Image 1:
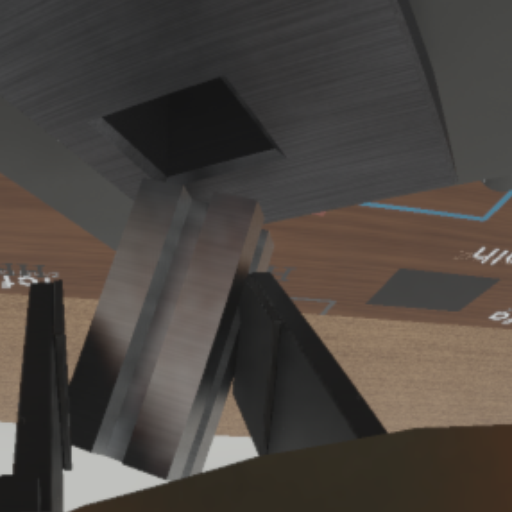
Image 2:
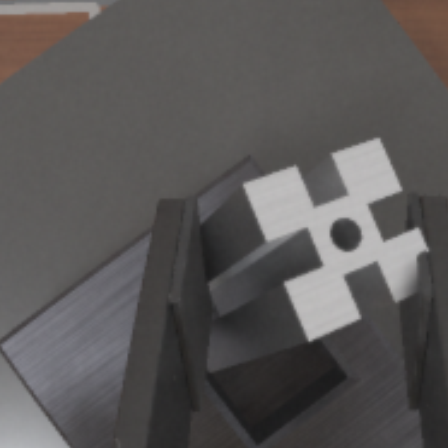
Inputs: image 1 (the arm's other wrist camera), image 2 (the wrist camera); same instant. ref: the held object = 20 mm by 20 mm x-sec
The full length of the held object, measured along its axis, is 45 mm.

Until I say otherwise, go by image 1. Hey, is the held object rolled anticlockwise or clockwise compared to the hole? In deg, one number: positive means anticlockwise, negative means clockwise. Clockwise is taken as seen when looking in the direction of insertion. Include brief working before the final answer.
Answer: Across its leading end, its midline runs from [159, 202] to [266, 224]
Matched to the hole, that would run from [165, 208] to [262, 218]
So it's rolled about 15° clockwise
Answer: -15
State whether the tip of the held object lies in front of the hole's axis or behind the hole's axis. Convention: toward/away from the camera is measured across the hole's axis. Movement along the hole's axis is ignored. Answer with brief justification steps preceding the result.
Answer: Leading end at [212, 212], hole at [190, 139]
Gap along the axis ≈ 6.1 mm
Pushed straight in, it lands at [211, 183]
Its miss has a component of 43.5 px away from the viewer
Scale that way ≈ 3.19 px/mm
Offset = 43.5 / 3.19 = 13.6 mm
Answer: Behind
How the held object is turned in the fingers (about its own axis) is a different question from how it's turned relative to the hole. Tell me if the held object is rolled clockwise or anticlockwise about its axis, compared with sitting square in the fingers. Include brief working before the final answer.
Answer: Across its leading end, its midline runs from [159, 202] to [266, 224]
Square in the fingers, that would run from [157, 193] to [265, 232]
So it's rolled about 24° anticlockwise
Answer: Anticlockwise
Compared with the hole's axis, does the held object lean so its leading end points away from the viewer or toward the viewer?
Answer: Toward
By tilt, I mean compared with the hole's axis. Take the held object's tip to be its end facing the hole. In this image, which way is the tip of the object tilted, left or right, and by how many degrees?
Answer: Right, 17 degrees
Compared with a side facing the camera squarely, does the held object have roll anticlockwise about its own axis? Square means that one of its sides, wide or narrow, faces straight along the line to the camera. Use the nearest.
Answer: Yes
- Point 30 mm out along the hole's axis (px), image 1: [188, 314]
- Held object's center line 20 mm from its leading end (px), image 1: [176, 320]
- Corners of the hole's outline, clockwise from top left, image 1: [100, 124], [220, 84], [275, 155], [167, 184]
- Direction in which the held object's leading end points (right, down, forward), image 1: [0.33, -0.94, 0.12]
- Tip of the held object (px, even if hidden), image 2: [238, 296]
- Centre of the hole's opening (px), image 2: [269, 367]
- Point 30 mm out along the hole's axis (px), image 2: [282, 390]
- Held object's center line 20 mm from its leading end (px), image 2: [277, 274]
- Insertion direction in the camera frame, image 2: [-0.13, 0.09, 0.99]
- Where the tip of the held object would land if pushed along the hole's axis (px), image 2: [237, 295]
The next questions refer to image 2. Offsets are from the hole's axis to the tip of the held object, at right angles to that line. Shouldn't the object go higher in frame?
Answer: No
